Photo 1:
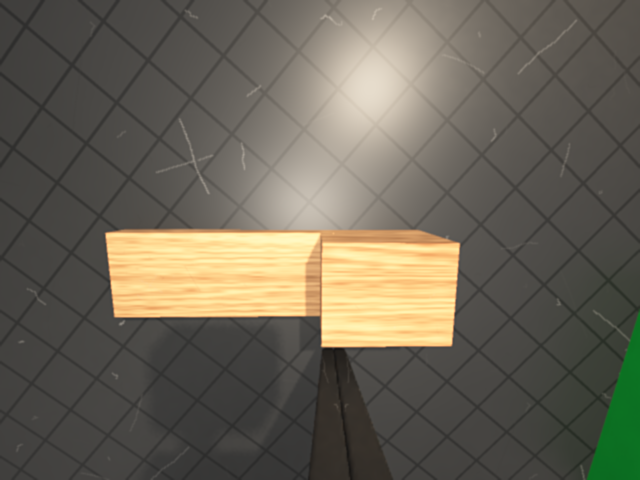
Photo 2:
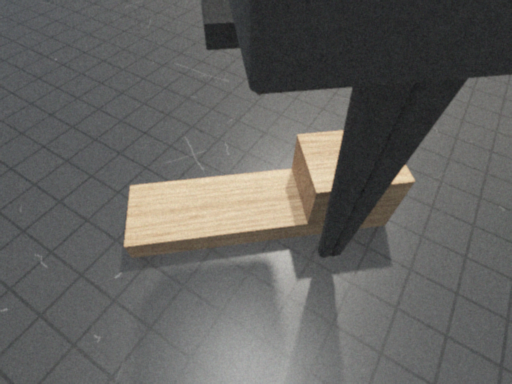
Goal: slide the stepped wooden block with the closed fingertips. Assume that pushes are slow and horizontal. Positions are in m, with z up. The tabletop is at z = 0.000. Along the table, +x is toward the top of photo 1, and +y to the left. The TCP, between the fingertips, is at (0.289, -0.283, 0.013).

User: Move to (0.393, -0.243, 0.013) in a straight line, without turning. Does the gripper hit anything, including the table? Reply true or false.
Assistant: true
